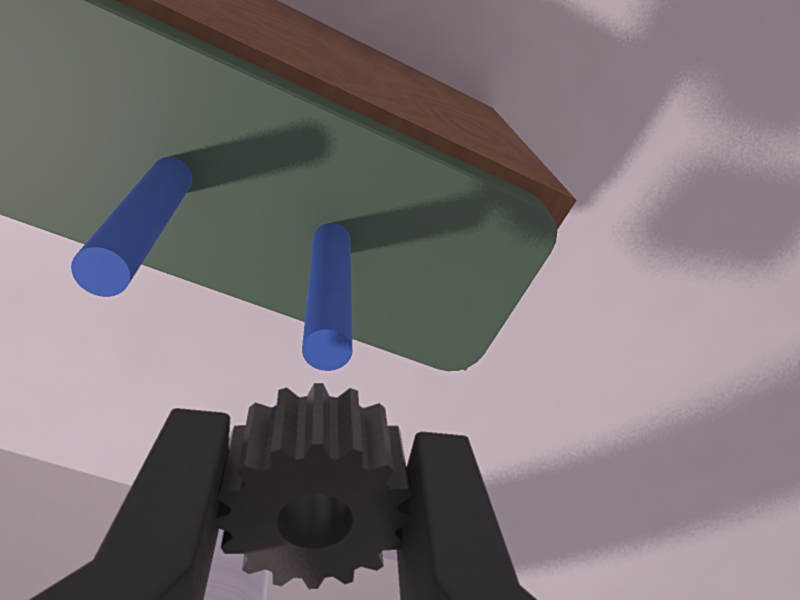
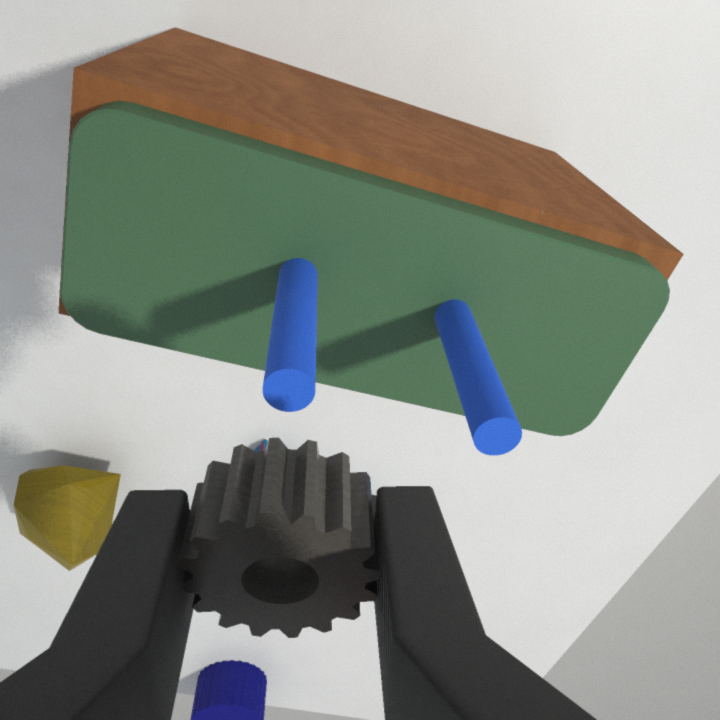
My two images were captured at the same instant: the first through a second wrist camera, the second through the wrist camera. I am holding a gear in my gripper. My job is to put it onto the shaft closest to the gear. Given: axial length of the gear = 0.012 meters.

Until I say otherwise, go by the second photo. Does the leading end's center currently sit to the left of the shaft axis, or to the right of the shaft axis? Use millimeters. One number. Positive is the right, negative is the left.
1.0
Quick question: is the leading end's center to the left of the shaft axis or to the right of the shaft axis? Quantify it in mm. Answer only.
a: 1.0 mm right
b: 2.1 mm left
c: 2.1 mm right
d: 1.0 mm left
a
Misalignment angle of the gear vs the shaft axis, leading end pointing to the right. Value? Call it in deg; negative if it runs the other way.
1
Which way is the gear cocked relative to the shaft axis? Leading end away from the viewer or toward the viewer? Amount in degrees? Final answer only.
3° toward
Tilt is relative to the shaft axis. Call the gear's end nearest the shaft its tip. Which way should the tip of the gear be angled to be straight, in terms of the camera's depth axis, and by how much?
Away from the camera, 3°
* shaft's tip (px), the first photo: [327, 350]
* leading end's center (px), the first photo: [316, 455]
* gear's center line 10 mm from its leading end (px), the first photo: [315, 510]
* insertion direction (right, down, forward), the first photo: [-0.07, -0.50, 0.86]
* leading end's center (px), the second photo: [286, 504]
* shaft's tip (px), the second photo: [288, 390]
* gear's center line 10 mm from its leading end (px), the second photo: [281, 568]
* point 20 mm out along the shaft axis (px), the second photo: [282, 472]
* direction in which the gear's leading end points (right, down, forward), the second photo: [-0.03, -0.58, 0.81]
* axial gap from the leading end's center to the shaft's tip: 25.7 mm
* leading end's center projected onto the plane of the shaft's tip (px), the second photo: [294, 392]
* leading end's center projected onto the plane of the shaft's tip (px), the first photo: [322, 348]
